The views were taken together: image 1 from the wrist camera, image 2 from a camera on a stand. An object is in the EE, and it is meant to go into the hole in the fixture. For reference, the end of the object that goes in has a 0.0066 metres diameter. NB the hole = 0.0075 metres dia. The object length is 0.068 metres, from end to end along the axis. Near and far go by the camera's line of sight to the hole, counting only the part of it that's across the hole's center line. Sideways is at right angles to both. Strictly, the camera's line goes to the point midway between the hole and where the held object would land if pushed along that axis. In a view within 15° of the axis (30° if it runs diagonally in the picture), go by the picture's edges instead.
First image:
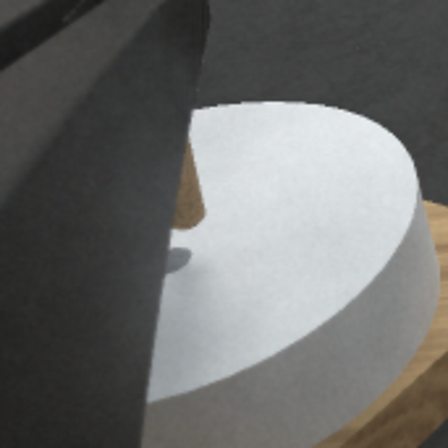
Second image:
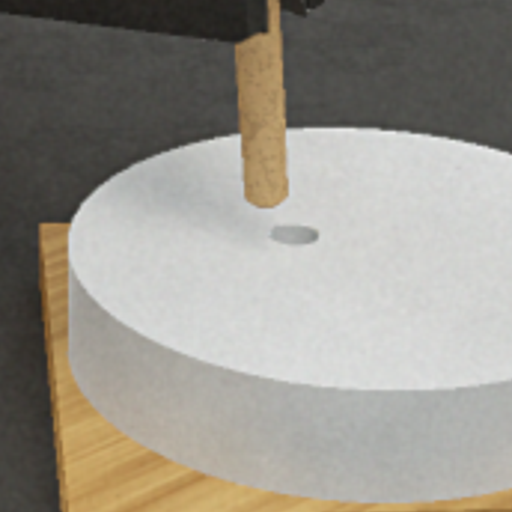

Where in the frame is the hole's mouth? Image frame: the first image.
(167, 260)

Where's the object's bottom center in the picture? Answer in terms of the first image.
(185, 221)

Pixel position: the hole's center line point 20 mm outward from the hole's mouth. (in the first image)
(125, 149)

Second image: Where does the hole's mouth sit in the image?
(294, 233)

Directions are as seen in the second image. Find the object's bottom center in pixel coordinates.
(266, 201)

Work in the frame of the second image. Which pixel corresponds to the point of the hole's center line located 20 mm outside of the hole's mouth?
(300, 111)

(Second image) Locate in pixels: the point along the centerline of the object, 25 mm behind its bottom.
(258, 49)

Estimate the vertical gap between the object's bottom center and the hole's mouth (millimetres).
6.9 mm

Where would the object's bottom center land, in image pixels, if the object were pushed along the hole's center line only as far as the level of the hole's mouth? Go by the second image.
(265, 242)

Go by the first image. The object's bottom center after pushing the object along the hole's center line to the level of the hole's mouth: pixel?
(199, 259)

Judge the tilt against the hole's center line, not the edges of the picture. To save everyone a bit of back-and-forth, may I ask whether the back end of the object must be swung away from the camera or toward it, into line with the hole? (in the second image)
Away

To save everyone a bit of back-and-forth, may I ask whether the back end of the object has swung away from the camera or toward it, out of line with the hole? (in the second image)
Toward

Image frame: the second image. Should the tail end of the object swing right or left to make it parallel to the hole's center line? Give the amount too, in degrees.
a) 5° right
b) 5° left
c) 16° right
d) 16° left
a

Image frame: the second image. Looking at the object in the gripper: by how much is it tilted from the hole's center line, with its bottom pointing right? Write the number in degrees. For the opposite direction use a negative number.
5

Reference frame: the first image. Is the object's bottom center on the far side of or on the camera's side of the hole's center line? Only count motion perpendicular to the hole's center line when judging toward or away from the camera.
Camera's side

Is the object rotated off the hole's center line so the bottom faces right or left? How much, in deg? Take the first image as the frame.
Left, 6°
